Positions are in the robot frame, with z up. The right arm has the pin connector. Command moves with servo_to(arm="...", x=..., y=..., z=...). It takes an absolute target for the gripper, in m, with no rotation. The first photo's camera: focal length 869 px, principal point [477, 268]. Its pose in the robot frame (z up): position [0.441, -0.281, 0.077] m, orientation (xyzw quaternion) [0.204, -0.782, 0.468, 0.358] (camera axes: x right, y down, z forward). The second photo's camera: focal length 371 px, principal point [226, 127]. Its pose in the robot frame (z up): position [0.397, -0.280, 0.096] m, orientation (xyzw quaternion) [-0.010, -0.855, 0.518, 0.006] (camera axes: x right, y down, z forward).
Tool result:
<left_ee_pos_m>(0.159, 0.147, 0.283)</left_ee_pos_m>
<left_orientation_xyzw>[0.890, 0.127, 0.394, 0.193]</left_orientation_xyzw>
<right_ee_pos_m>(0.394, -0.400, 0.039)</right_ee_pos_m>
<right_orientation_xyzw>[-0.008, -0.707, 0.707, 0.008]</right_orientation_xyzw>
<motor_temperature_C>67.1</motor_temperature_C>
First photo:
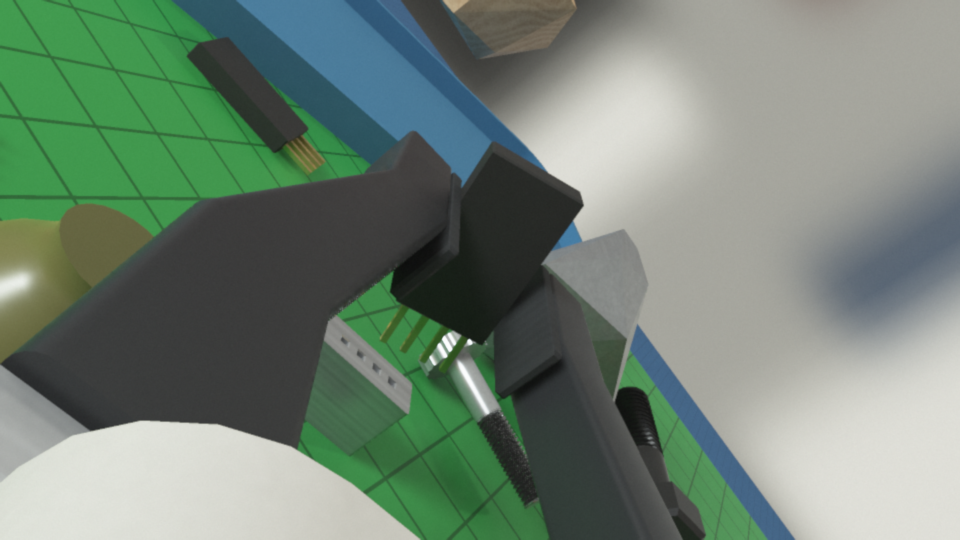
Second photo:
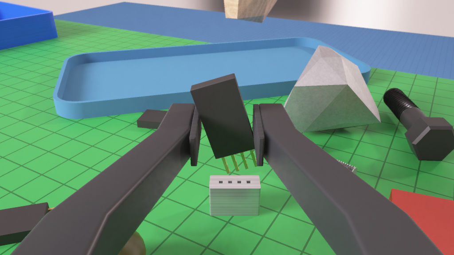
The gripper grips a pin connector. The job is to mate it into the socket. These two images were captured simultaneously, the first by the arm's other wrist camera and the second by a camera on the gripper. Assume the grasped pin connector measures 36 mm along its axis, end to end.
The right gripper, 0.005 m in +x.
servo_to(arm="right", x=0.399, y=-0.400, z=0.039)
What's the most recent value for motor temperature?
67.1 C
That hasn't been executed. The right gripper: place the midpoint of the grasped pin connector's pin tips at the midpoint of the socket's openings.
servo_to(arm="right", x=0.397, y=-0.402, z=0.032)
